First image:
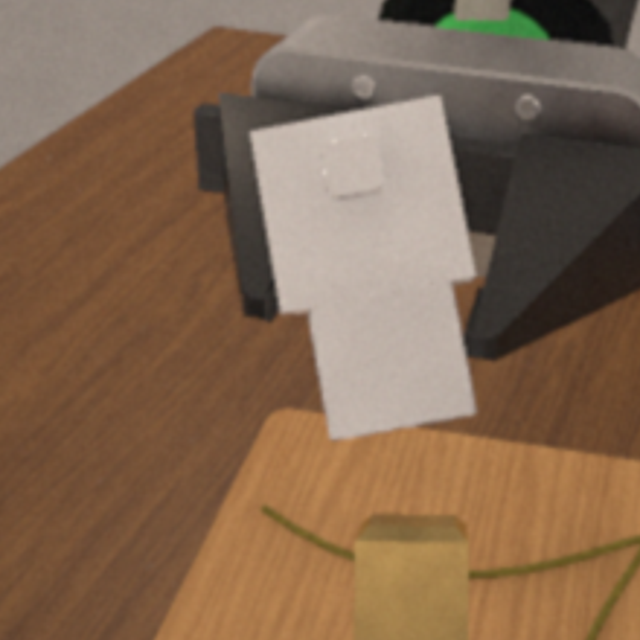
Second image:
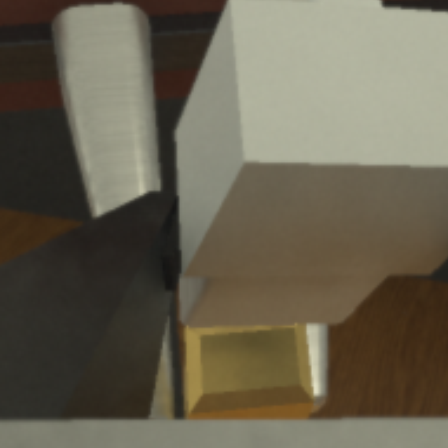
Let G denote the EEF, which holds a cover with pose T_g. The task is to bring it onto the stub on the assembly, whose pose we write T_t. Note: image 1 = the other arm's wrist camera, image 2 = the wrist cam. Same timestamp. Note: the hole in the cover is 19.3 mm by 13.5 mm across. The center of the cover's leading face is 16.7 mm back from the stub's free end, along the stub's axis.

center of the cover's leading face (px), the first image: (405, 421)
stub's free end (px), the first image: (412, 519)
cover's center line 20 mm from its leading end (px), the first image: (382, 296)
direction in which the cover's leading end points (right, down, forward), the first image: [0.18, 0.98, -0.11]
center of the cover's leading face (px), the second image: (259, 264)
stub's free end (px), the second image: (249, 359)
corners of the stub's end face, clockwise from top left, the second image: (199, 335), (294, 327), (300, 384), (202, 393)
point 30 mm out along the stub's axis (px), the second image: (263, 284)
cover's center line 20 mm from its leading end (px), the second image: (301, 202)
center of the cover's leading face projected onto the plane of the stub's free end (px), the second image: (252, 307)
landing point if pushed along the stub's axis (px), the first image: (404, 531)

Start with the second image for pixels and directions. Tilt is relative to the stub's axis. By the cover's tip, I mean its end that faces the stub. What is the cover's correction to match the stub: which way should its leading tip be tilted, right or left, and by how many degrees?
Right, 11 degrees

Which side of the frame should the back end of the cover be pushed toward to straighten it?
Left

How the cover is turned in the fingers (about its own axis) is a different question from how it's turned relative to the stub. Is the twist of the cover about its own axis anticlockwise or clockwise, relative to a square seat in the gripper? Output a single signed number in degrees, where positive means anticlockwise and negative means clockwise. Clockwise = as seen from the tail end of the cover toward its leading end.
8

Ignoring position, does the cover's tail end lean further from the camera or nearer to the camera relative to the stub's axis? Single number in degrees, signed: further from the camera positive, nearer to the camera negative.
2

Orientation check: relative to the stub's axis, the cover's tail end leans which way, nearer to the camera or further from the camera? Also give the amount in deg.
2° further

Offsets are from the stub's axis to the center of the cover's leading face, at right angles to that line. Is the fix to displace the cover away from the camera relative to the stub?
No

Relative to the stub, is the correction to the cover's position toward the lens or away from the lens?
Toward the lens

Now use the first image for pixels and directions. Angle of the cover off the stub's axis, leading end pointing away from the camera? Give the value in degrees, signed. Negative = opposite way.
-1
